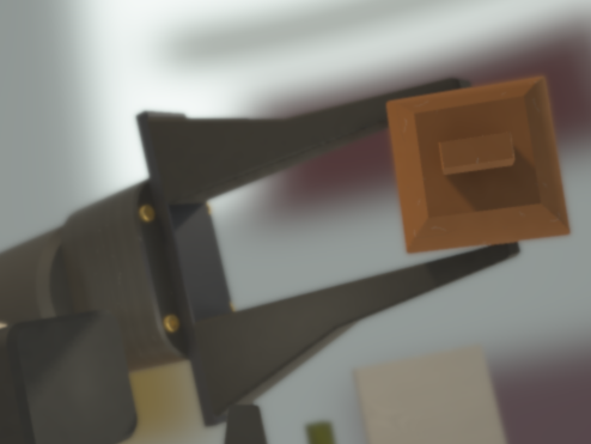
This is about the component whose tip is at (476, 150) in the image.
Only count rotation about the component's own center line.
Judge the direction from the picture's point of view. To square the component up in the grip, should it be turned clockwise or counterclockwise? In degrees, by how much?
8 degrees counterclockwise
